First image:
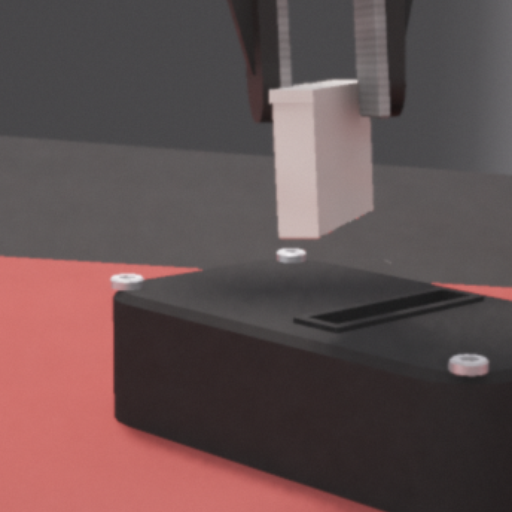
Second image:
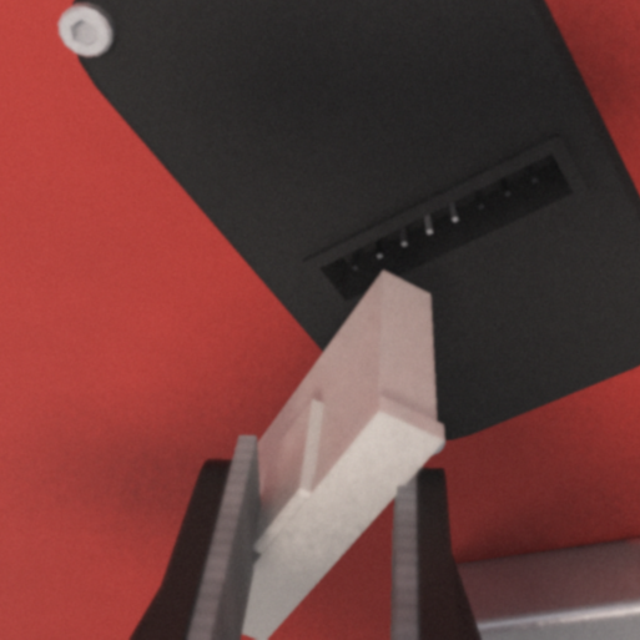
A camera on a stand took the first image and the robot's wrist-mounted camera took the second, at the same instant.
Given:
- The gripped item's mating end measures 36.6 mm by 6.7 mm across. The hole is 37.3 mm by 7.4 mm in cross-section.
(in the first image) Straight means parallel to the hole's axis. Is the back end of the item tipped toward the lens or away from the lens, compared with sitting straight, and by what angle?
Away from the lens, 2°

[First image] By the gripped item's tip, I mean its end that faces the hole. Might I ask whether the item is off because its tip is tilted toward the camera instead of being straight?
Yes

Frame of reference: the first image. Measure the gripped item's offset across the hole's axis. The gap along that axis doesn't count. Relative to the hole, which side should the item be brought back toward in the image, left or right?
Right

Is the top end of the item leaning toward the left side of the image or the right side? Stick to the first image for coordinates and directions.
Left side

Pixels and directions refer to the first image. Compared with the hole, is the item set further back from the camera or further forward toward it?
Further forward

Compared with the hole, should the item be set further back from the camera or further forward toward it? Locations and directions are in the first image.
Further back
